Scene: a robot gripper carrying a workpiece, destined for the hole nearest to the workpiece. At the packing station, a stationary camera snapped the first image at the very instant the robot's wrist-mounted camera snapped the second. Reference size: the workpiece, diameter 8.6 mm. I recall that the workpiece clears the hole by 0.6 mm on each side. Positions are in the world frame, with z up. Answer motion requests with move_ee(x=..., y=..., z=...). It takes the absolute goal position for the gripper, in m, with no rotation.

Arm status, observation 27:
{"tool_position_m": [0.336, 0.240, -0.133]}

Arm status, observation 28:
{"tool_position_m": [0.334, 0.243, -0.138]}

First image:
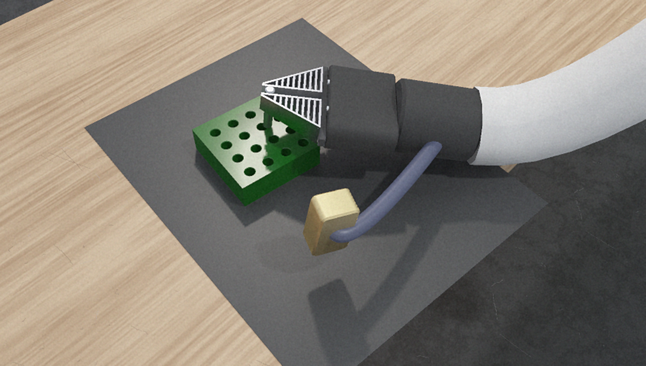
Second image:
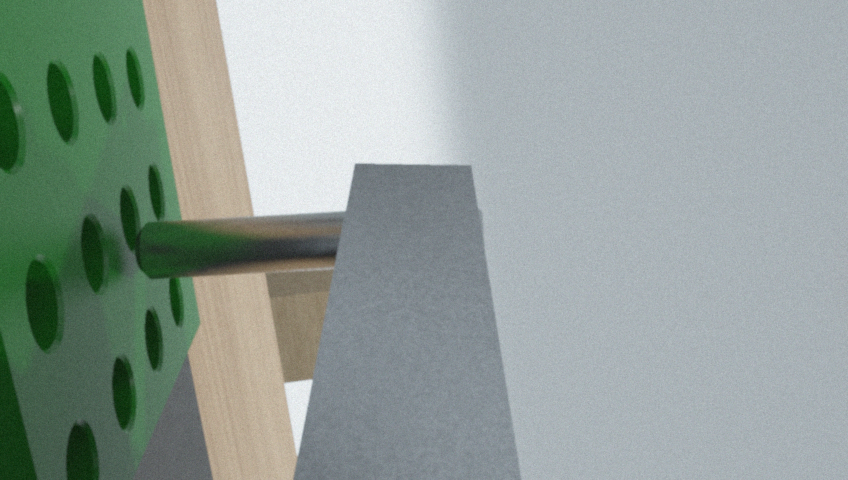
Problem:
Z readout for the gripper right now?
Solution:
-0.138 m
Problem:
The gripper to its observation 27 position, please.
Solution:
move_ee(x=0.336, y=0.240, z=-0.133)
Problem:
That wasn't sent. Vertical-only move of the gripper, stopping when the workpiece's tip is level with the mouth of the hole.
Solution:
move_ee(x=0.334, y=0.243, z=-0.140)
